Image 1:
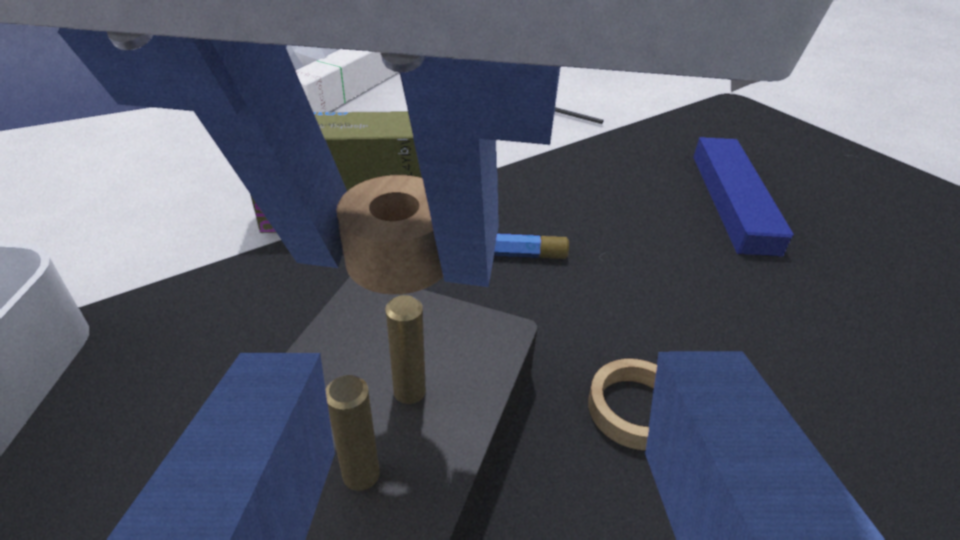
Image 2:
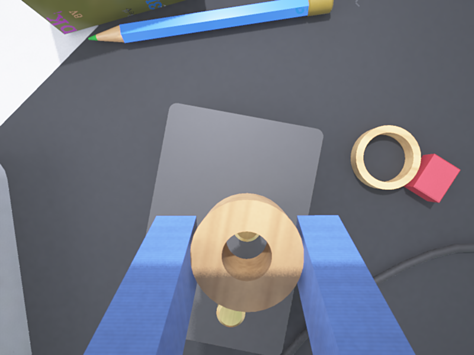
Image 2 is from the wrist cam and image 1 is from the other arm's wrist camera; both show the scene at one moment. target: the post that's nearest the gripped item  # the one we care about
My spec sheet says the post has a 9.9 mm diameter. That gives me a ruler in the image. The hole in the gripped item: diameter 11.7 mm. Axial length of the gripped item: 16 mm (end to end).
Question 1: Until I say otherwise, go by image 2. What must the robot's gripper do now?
It's lined up and straight, so guide it straight on.
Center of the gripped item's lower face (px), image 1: (399, 258)
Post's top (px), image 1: (403, 305)
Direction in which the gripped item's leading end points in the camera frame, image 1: [-0.01, 0.74, 0.67]
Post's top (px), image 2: (247, 227)
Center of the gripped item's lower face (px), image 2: (246, 238)
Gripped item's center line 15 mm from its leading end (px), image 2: (246, 255)
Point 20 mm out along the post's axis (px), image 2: (248, 241)
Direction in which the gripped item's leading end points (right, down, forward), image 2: [0.03, -0.04, 1.00]
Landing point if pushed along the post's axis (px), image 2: (246, 228)
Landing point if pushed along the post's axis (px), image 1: (402, 305)
